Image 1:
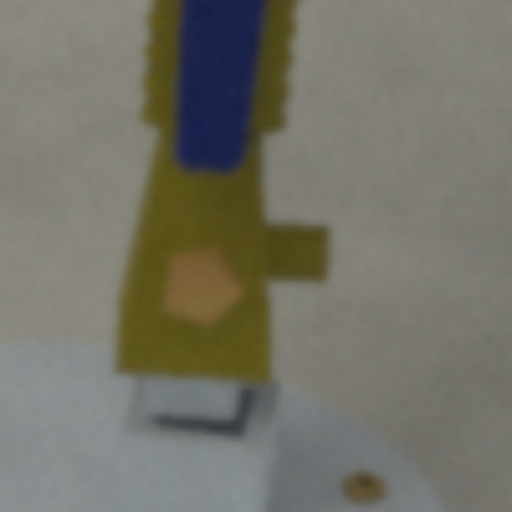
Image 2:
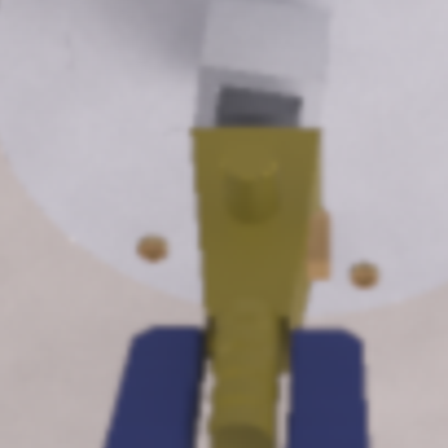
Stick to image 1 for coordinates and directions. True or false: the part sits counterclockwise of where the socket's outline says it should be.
True.
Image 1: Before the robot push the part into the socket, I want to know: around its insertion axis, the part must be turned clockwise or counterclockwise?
Clockwise
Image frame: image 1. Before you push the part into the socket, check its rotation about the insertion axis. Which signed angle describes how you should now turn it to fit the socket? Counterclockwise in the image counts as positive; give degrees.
-9°
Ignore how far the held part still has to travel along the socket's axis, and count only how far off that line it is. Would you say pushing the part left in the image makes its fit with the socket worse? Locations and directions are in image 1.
Yes
